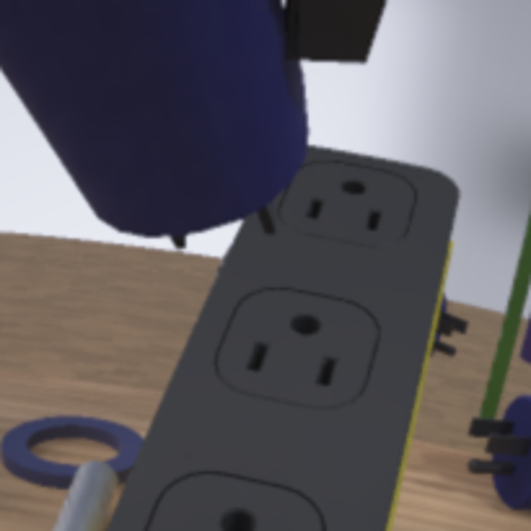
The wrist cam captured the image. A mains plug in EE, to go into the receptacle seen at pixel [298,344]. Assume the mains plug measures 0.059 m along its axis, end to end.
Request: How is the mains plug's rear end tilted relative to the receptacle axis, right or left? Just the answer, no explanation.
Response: left

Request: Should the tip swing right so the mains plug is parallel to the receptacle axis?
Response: no

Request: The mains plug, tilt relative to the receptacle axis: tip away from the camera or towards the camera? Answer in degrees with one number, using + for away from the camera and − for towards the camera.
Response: +15

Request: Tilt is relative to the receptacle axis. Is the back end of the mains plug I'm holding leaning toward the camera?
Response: Yes.

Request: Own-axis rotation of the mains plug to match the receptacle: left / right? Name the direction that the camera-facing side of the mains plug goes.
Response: left

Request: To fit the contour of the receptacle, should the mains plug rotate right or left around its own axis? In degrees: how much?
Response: left, 15°

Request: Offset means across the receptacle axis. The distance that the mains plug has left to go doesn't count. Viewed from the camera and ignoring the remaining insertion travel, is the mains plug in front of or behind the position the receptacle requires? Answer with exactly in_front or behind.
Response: in_front
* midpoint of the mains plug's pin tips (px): (225, 198)
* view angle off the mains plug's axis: 42°
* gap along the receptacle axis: 42.5 mm
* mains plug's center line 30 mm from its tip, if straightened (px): (226, 13)
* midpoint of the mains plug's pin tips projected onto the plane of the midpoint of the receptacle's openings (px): (225, 394)
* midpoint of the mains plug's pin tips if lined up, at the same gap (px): (314, 152)
